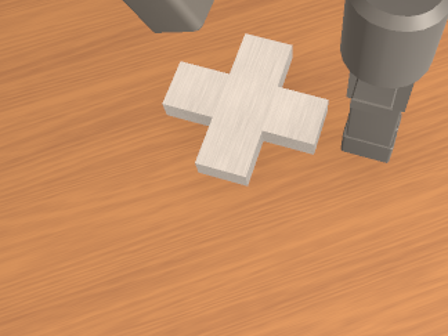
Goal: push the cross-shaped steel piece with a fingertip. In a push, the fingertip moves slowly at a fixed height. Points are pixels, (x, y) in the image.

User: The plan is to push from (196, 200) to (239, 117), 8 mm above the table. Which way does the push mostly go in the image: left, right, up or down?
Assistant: up

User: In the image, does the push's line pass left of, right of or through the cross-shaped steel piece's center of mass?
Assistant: Through it

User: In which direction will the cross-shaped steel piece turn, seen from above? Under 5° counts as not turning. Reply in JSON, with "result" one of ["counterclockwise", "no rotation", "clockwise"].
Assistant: {"result": "no rotation"}
